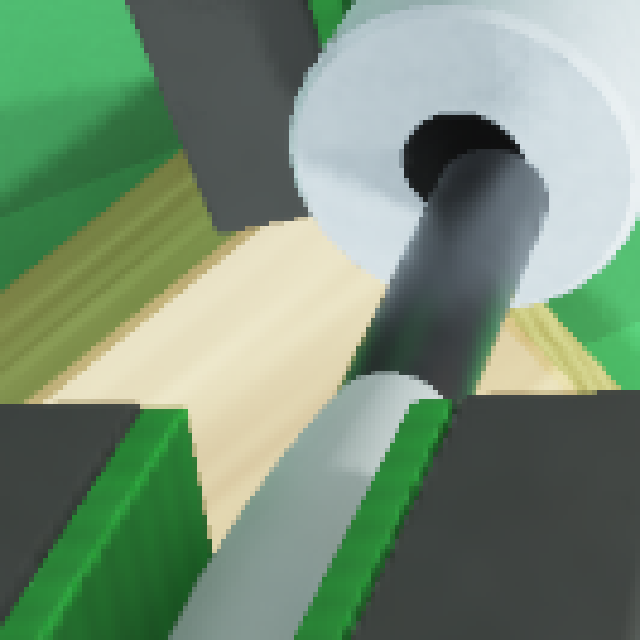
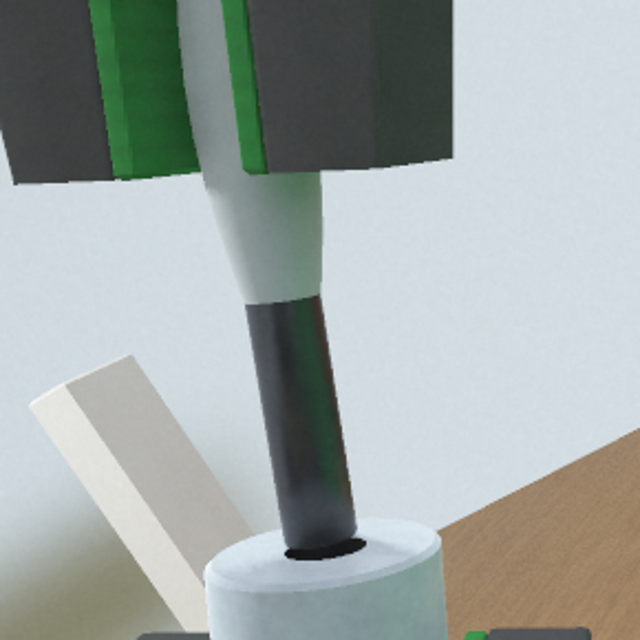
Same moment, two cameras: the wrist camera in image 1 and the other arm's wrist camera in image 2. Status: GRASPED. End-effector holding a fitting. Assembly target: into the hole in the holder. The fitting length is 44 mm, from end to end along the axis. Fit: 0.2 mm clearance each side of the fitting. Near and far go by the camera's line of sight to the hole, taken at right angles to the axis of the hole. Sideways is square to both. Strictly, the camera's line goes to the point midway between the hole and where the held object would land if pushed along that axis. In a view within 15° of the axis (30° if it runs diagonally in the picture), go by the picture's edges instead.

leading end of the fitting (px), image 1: (493, 196)
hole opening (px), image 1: (464, 165)
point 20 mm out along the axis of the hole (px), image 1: (301, 477)
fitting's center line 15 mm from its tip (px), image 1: (400, 406)
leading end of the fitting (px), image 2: (321, 537)
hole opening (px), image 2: (325, 548)
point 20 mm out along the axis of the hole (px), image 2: (300, 245)
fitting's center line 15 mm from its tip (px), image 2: (286, 318)
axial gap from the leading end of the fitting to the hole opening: 0 mm
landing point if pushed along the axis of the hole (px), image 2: (321, 541)
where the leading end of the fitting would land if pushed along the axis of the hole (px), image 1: (495, 193)
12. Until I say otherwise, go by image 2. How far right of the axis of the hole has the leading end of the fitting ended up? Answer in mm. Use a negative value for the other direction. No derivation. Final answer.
0
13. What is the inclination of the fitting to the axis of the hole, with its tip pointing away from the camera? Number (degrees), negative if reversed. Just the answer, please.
0.6
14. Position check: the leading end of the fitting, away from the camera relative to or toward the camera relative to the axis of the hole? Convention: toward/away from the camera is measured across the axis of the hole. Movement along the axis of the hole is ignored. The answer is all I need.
away
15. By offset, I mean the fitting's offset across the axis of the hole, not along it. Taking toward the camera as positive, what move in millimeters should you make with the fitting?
2 mm
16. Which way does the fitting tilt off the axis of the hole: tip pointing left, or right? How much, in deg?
4.0° right
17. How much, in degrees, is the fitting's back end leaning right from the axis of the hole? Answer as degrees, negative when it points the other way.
-4.0
